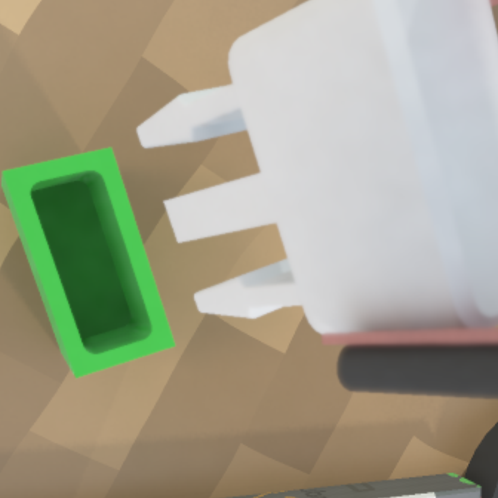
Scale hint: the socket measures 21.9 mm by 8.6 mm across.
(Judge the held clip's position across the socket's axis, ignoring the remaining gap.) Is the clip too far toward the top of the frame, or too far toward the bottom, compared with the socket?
Too far toward the top

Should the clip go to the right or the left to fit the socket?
It should go to the left.

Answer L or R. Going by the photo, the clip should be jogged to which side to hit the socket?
L

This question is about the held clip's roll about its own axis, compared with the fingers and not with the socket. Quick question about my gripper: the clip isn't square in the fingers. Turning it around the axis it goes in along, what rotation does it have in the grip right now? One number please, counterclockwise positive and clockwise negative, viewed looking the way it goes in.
21°

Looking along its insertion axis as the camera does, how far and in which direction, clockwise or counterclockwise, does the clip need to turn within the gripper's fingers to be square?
It needs to turn 21° clockwise in the fingers.

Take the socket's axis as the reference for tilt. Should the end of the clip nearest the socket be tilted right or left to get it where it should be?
right

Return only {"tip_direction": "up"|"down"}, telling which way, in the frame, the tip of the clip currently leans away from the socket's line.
{"tip_direction": "down"}
